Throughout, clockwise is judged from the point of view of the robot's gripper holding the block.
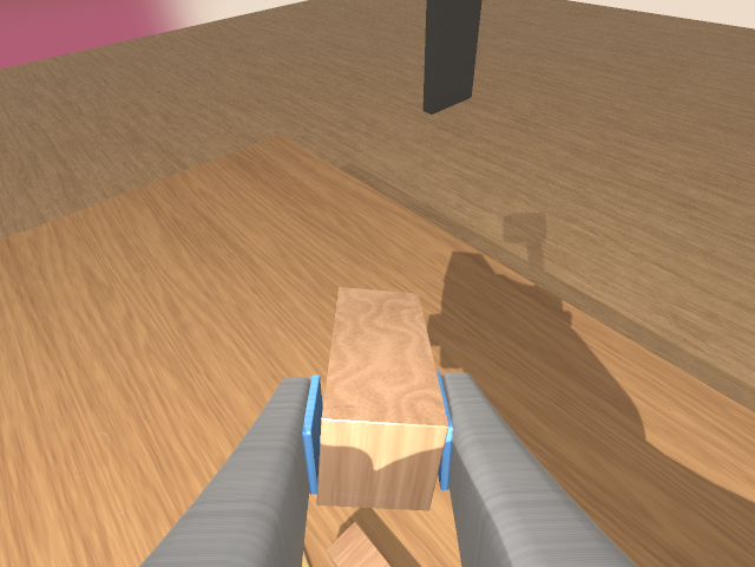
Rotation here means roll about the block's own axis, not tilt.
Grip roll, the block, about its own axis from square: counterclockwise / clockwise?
clockwise
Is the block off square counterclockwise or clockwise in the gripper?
clockwise
